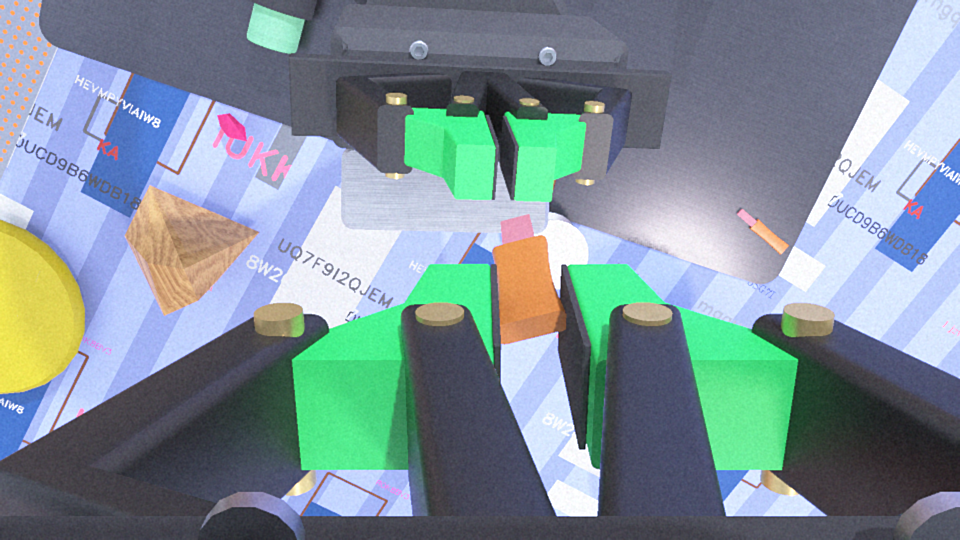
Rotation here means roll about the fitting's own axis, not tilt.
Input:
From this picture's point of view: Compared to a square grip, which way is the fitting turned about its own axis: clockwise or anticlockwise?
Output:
Anticlockwise
